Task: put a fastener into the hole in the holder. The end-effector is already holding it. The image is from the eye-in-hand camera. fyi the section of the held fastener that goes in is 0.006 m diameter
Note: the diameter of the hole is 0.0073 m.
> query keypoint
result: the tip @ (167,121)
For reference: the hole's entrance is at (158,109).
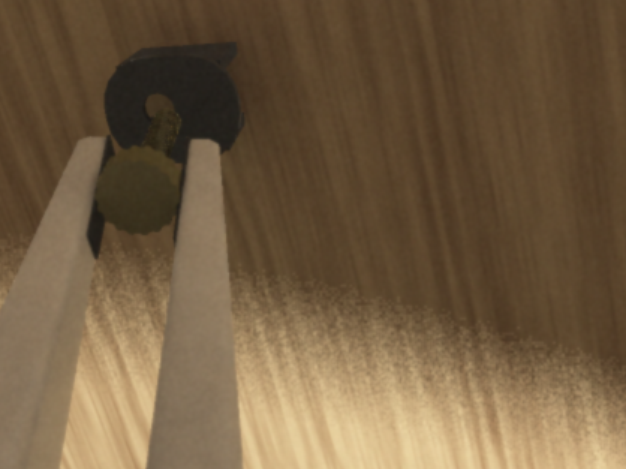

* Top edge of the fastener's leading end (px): (166,108)
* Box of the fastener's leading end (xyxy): [153, 108, 180, 133]
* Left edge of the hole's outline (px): (142,108)
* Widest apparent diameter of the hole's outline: 33 px
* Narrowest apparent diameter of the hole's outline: 30 px
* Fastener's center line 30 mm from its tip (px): (142,184)
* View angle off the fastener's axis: 23 deg
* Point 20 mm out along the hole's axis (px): (128,140)
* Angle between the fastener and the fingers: 28 deg
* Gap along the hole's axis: 6 mm
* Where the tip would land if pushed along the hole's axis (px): (174,112)
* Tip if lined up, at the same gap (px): (150,118)
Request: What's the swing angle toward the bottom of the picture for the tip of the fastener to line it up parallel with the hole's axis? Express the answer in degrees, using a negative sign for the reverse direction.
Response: 3
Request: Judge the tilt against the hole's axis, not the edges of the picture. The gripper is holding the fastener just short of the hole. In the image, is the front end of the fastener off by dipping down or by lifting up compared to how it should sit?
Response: up
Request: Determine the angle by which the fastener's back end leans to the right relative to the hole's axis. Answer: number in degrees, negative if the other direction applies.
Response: 8
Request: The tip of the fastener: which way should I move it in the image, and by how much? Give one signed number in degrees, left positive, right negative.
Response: -8°
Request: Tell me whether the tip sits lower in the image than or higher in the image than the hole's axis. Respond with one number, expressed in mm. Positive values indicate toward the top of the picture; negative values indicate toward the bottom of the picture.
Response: 0
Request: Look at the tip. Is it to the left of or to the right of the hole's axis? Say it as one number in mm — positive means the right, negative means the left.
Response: 4
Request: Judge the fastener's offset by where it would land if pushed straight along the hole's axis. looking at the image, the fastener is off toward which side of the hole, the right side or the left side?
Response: the right side
